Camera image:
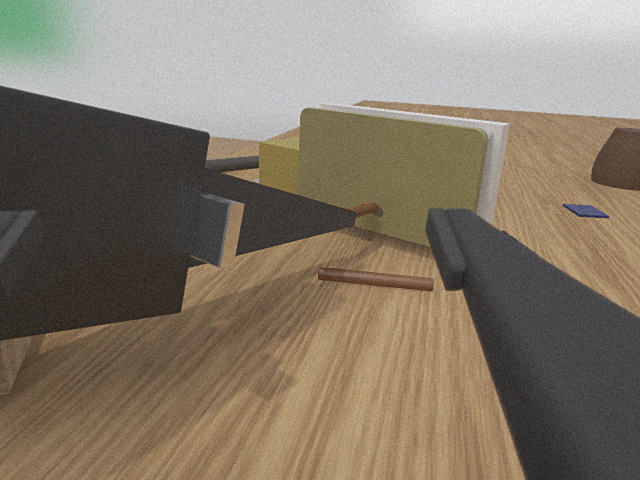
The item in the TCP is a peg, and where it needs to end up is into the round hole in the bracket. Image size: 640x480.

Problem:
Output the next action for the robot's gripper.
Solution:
Tilt the peg's back end 2.2° toward the bottom of the picture and 7.1° to the far side, pivoting on its tip. Shift the peg 3.9 mm toward the bottom of the picture and 2.5 mm to the far side. Then guide it straight in.
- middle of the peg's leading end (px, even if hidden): [373, 206]
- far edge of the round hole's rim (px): [372, 214]
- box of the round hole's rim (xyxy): [371, 205, 382, 218]
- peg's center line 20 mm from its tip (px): [358, 210]
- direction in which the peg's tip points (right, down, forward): [0.52, -0.17, 0.83]
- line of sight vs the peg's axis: 26.6°
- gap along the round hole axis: 5.6 mm
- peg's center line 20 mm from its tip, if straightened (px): [355, 213]
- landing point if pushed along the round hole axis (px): [378, 205]
